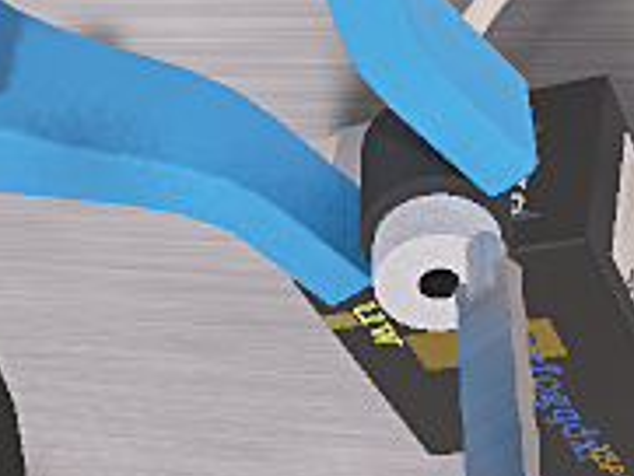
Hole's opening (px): (439, 284)
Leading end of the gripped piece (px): (484, 242)
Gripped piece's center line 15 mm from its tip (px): (493, 349)
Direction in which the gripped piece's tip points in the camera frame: [0.01, -0.78, 0.63]
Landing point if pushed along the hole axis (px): (482, 213)

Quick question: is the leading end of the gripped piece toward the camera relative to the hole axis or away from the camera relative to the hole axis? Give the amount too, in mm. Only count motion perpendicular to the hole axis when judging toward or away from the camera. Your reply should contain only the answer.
9.5 mm toward

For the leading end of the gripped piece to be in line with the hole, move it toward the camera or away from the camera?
Away
